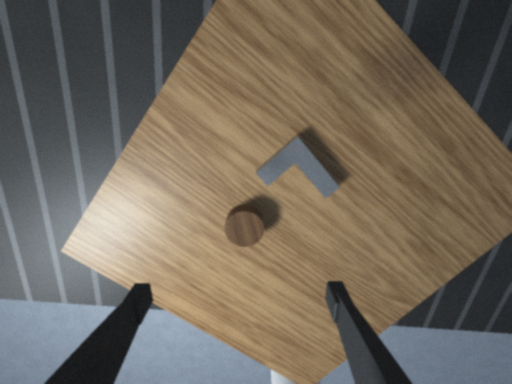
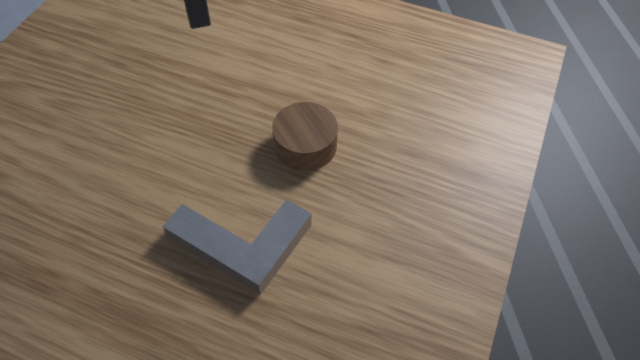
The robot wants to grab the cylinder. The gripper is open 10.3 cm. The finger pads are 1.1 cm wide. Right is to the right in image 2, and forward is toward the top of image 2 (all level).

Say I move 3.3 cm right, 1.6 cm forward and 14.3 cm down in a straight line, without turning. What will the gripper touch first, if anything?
Nothing
